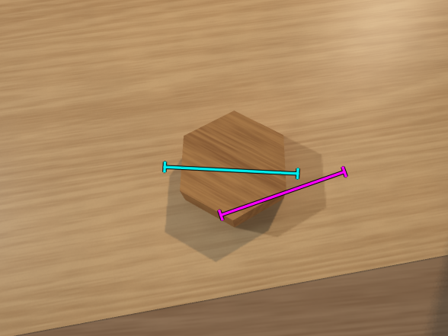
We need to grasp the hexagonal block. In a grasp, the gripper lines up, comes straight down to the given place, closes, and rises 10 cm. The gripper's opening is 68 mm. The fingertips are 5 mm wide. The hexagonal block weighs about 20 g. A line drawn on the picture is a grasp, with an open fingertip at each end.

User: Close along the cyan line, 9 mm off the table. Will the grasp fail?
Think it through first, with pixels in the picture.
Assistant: Open fingertips: (164, 166) and (297, 173)
Way in: clear.
The fingers overlap it by 6 mm from their tips.
Width at the pads: 50 mm
Once gripped, the pads press on it head-on.
Weight: about 20 g
Center of mass: (234, 167), 2 mm horizontally from the middle of where it's gripped
The pads can hold that.
Answer: No
